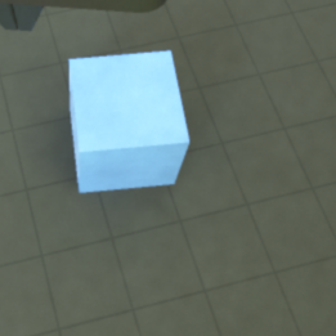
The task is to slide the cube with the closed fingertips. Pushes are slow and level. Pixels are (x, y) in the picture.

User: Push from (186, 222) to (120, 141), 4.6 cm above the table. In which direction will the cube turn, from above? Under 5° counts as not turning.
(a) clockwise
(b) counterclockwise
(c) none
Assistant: a
